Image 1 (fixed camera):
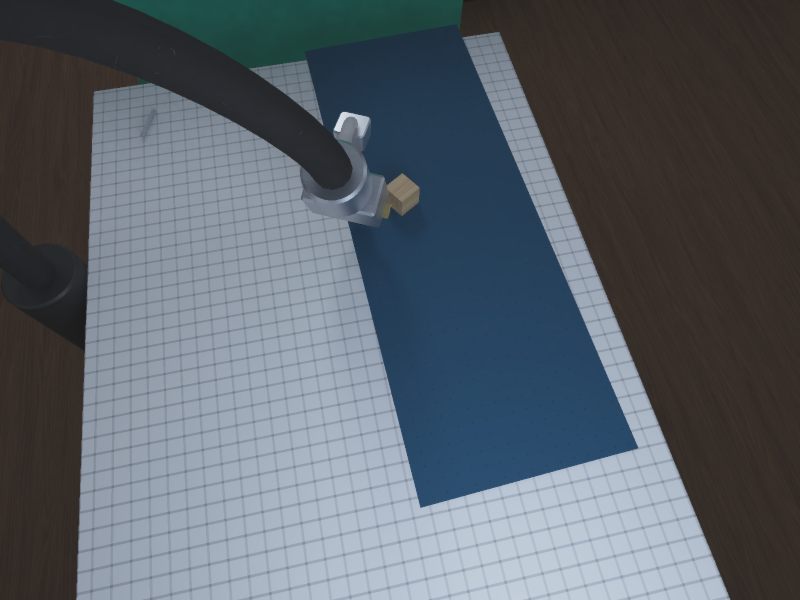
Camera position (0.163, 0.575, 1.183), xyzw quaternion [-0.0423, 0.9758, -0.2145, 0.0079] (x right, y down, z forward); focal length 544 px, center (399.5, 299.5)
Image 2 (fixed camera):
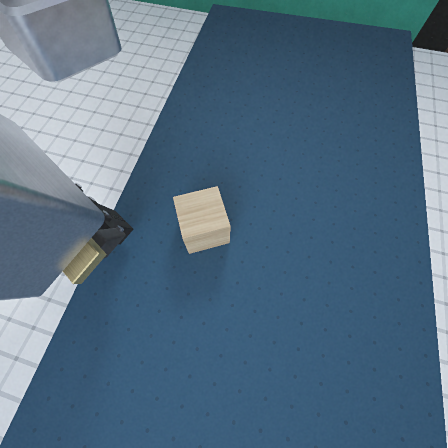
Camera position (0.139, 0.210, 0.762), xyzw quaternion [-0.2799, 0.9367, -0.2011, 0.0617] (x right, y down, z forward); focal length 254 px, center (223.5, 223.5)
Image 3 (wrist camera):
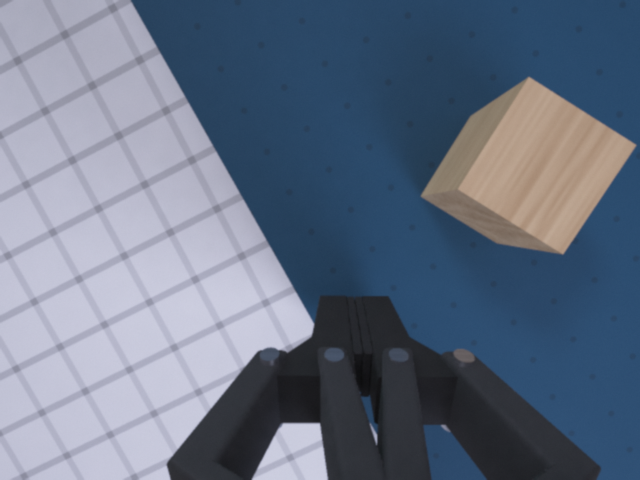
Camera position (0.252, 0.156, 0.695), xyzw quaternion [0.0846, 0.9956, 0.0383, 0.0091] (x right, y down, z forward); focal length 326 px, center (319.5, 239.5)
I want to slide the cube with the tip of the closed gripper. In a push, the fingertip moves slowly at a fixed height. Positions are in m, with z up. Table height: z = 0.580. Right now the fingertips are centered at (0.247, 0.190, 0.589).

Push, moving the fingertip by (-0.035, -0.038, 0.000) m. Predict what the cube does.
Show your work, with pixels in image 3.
The push goes from (353, 315) to (441, 184).
In image 3, it goes mostly up.
The center of mass is at (510, 175). Projected to the push's height, it's at (497, 177).
The push's line passes left of the center of mass.
Pushing up, left of the center of mass, turns it clockwise.
Answer: It slides, and turns clockwise by about 20° (seen from above).
